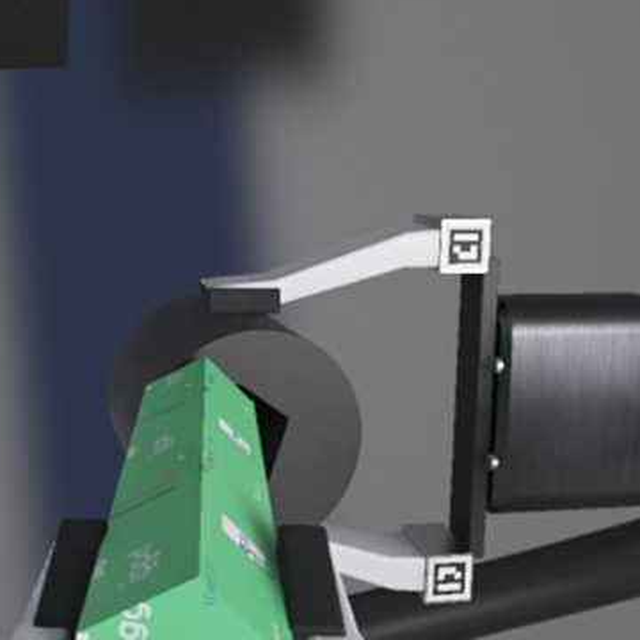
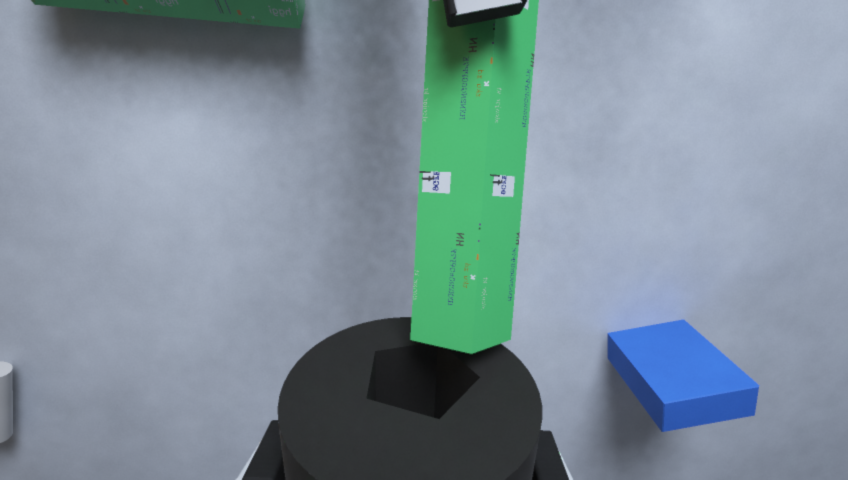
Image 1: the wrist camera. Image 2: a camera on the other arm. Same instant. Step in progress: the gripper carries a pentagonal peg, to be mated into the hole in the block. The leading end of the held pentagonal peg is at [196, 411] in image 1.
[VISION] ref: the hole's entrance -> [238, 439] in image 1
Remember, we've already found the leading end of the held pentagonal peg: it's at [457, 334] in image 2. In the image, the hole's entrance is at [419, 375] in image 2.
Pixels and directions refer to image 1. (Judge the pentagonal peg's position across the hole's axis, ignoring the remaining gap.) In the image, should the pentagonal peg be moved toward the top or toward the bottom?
Bottom

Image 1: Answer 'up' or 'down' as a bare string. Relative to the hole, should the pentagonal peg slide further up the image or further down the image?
down

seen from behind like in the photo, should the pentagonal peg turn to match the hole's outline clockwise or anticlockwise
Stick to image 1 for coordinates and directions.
anticlockwise

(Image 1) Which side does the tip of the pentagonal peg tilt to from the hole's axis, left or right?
right

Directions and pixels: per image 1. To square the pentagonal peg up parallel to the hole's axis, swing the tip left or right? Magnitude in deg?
17° left
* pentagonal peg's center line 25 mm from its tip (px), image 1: [195, 441]
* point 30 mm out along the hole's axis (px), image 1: [273, 480]
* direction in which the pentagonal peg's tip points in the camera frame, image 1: [0.04, -0.08, 1.00]
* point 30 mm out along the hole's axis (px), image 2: [423, 283]
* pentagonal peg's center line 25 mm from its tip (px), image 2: [462, 255]
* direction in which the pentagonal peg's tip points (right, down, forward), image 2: [-0.06, 0.99, 0.12]
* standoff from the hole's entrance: 4.5 mm
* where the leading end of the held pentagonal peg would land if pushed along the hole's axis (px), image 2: [456, 346]
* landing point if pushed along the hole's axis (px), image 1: [192, 406]
